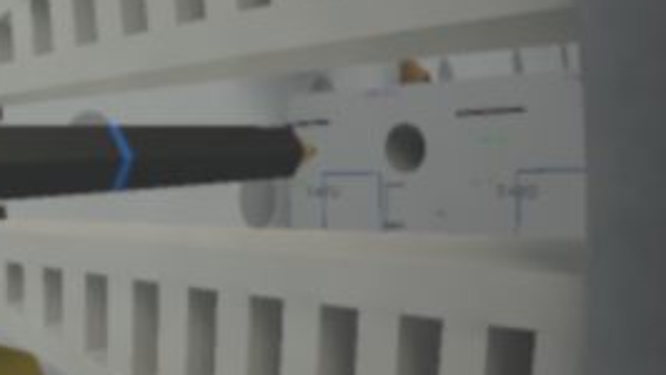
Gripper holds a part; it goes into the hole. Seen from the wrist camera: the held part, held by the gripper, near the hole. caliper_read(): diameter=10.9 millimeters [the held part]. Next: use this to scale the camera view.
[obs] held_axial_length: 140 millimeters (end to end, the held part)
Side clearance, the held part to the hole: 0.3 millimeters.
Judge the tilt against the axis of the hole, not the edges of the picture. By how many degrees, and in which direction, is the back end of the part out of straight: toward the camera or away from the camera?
4°, toward the camera
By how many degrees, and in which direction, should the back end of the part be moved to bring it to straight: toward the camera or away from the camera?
4°, away from the camera
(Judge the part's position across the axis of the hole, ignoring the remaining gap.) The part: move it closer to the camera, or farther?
Closer
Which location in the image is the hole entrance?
[405, 148]
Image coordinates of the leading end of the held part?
[314, 151]
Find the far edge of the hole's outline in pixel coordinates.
[384, 148]
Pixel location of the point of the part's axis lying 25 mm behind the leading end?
[253, 153]
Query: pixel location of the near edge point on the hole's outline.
[425, 147]
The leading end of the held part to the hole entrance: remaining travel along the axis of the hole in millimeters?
38.6 mm
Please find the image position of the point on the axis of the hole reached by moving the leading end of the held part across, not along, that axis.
[326, 151]
